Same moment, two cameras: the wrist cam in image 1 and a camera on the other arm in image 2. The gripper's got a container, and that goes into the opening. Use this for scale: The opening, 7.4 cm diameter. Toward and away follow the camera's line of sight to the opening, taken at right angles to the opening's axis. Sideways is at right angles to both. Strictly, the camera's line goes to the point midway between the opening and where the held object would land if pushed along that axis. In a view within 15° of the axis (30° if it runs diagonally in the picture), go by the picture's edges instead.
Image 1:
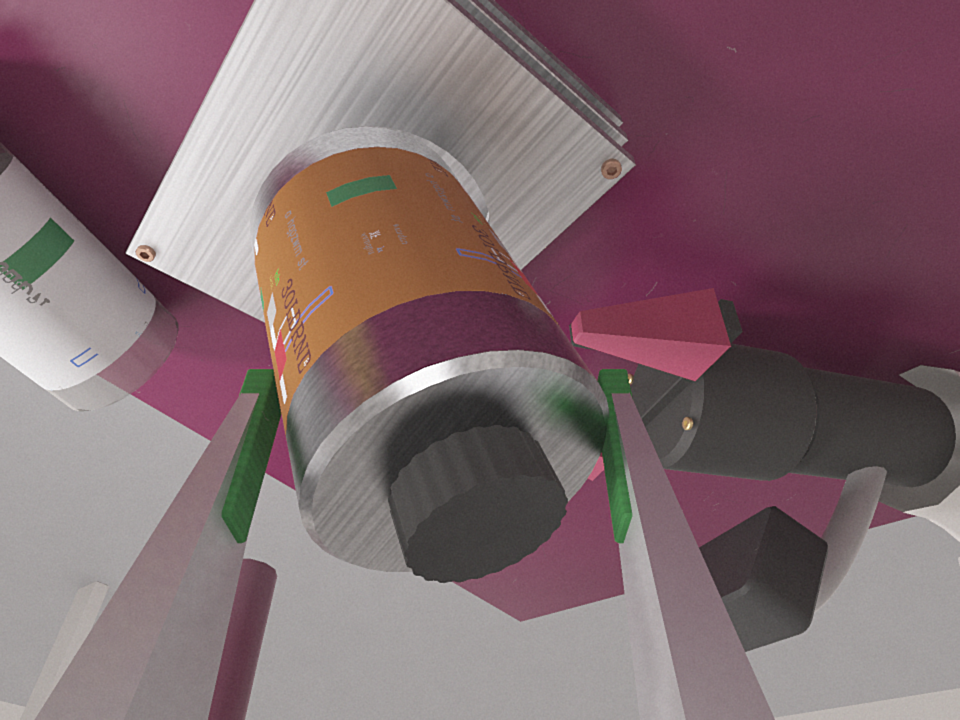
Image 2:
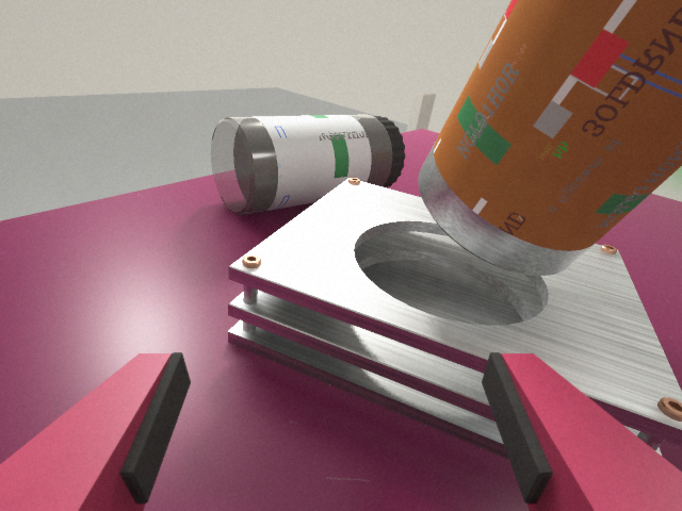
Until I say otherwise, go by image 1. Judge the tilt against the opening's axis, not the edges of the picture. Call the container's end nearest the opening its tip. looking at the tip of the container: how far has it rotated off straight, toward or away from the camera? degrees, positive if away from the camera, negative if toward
+9.1°
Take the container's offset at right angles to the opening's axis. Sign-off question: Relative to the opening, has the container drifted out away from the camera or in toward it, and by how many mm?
In toward the camera, 13.8 mm
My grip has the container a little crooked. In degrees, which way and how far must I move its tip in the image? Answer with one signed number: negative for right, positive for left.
-18.3°
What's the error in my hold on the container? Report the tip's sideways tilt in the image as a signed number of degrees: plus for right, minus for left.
-18.3°
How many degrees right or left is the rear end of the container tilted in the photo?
18.3° right.
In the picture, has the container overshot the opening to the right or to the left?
It has overshot to the left.
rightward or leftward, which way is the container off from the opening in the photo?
leftward
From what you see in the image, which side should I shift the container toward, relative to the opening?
The right
